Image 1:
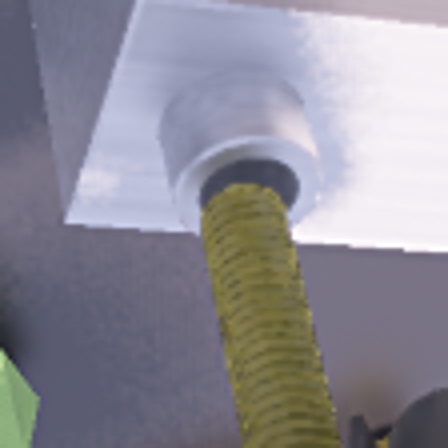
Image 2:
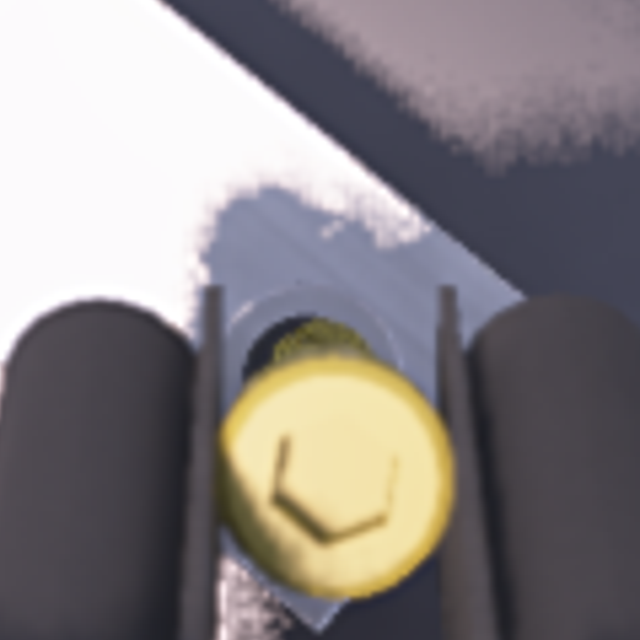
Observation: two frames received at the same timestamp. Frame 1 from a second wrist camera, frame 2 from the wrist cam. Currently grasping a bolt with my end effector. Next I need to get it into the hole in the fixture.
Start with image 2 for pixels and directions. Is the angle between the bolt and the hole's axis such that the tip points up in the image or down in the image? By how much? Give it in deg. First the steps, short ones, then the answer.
Tip at (324, 376)
50 mm back along its center line: (332, 474)
If it were straight, that would be at (332, 402)
The difference has a component of 72.2 px down in the image
At about 19.29 px/mm, that's 72.2 / 19.29 = 3.7 mm
Its tail end leans asin(3.7 / 50) = 4° that way, so its tip points up in the image
Answer: 4° up

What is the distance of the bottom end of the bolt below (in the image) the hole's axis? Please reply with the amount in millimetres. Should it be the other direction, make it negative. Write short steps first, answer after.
Tip at (324, 376), hole at (306, 381)
Gap along the axis ≈ 1.6 mm
Pushed straight in, it lands at (324, 375)
Its miss has a component of 5.6 px up in the image
Scale that way ≈ 14.29 px/mm
Offset = 5.6 / 14.29 = 0.4 mm
Answer: -0.4
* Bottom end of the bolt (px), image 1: (241, 214)
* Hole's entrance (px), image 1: (249, 194)
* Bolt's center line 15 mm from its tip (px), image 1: (267, 333)
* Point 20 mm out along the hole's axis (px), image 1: (292, 363)
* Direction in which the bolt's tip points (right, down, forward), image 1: [-0.16, -0.66, 0.74]
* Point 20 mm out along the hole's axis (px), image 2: (307, 390)
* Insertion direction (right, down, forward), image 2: [0.00, 0.12, 0.99]
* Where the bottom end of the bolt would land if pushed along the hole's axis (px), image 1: (238, 202)
